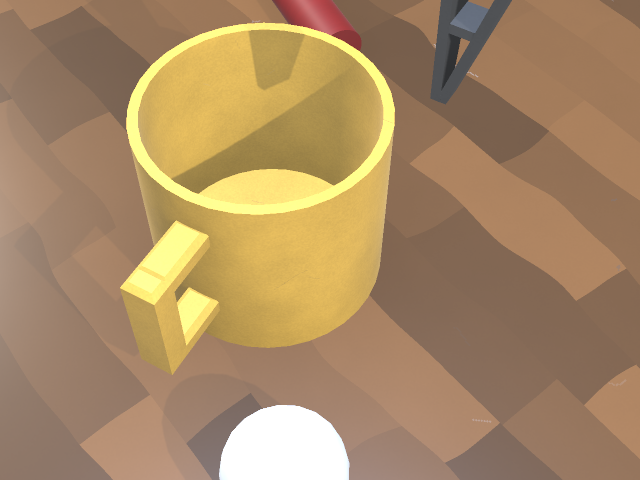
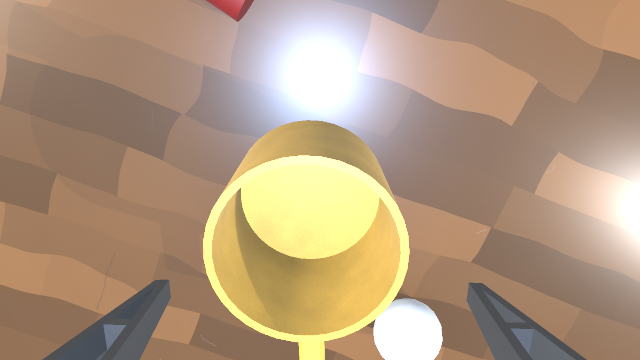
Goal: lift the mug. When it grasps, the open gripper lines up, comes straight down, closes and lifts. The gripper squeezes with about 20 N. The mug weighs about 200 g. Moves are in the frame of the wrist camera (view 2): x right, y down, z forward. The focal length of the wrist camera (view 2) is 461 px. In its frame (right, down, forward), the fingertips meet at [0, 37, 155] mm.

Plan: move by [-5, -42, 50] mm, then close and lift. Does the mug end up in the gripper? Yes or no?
No
